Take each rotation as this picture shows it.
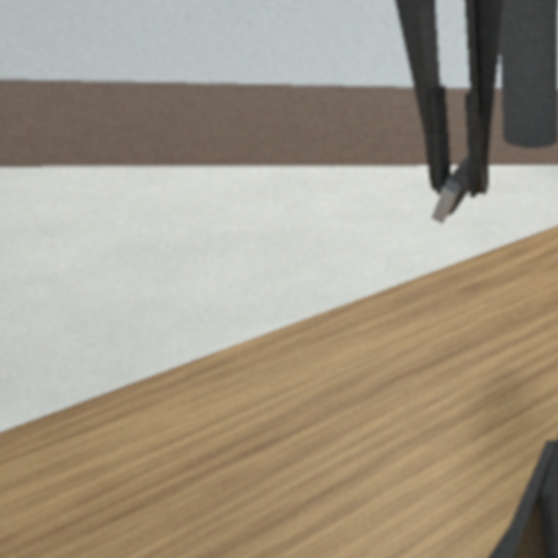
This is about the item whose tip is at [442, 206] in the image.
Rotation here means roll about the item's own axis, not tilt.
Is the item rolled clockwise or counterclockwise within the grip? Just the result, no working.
Clockwise
